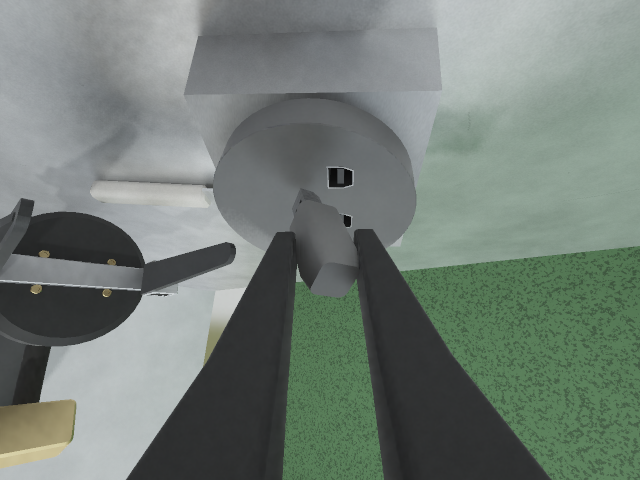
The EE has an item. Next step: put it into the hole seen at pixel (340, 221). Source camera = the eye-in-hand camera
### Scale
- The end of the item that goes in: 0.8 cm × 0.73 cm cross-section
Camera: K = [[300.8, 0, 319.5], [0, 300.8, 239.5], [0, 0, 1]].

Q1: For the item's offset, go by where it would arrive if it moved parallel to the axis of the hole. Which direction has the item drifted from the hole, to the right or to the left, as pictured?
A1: It has drifted to the left.
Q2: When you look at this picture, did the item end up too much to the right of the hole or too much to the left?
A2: left
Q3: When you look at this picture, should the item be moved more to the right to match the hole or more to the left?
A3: right
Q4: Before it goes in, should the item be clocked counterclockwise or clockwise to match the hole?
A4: counterclockwise
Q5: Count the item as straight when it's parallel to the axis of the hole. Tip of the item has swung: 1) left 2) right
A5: 1
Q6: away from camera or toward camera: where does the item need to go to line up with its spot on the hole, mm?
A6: away from camera, 17.0 mm
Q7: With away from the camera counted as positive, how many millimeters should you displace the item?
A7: 17.0 mm
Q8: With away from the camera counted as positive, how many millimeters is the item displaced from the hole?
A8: -17.0 mm
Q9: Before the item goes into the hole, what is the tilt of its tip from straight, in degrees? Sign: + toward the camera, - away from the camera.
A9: -17.9°
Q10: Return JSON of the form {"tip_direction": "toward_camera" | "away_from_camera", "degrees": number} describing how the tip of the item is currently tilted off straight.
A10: {"tip_direction": "away_from_camera", "degrees": 17.9}
